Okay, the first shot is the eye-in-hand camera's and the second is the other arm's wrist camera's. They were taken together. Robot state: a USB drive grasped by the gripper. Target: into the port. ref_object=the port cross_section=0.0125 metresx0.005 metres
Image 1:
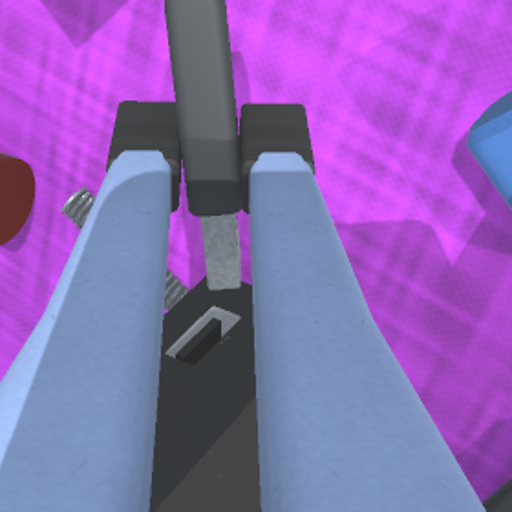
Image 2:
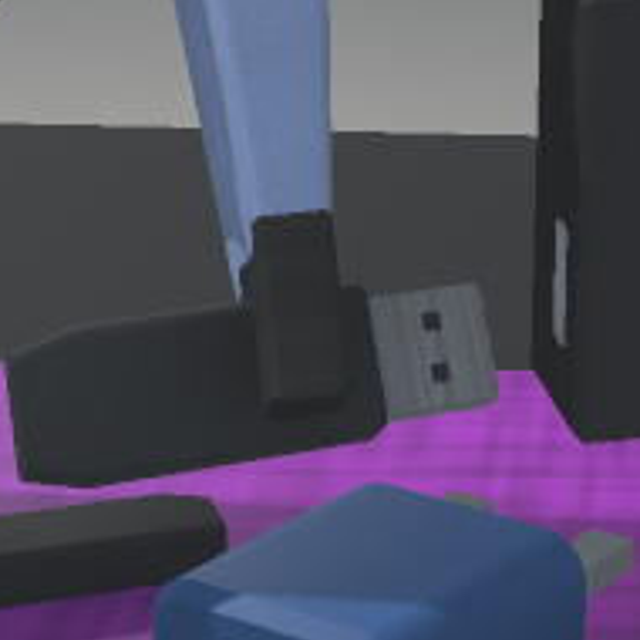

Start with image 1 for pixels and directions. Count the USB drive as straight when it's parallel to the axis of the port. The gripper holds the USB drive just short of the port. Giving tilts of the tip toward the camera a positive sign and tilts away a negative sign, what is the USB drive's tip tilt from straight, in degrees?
+5.7°

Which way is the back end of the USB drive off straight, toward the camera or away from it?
Away from the camera, by 5.7°.

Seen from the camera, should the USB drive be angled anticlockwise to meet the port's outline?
No

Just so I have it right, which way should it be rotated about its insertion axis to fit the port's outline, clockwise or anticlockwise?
Clockwise

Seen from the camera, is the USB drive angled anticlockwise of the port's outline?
Yes

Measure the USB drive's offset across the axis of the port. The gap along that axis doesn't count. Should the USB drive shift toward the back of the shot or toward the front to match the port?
Toward the front

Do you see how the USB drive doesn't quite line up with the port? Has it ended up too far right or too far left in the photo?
It's ended up too far right.

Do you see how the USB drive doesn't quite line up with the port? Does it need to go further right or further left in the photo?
It needs to go further left.

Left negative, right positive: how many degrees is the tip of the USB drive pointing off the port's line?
4.6°

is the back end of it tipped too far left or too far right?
left

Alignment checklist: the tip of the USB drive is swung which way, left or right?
right
